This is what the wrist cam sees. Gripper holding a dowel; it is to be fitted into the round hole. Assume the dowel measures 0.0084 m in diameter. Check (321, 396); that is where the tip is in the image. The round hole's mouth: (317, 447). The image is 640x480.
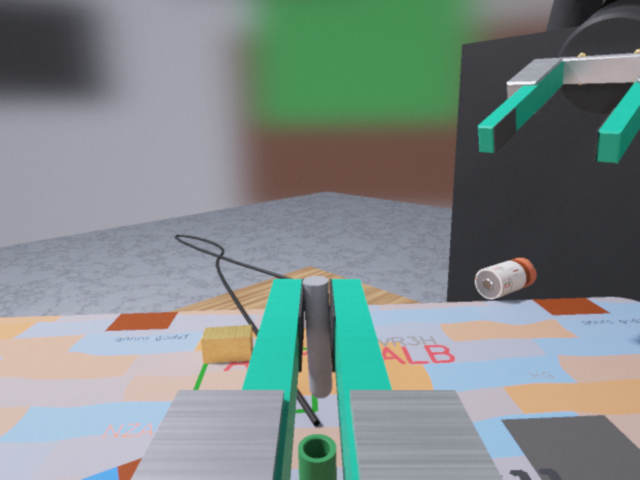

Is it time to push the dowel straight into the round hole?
Not yet. Move the dowel 2 mm to the left. Then slide it straight in.
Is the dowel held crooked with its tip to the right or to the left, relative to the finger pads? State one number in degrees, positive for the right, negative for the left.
+3
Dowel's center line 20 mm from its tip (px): (318, 346)
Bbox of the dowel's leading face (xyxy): [316, 392, 326, 399]
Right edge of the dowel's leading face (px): (326, 395)
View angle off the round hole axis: 49°
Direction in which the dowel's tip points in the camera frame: [0.05, 0.96, 0.27]
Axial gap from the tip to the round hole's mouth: 22 mm
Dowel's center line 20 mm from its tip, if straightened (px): (320, 346)
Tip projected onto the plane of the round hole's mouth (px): (322, 446)
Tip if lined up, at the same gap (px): (316, 396)
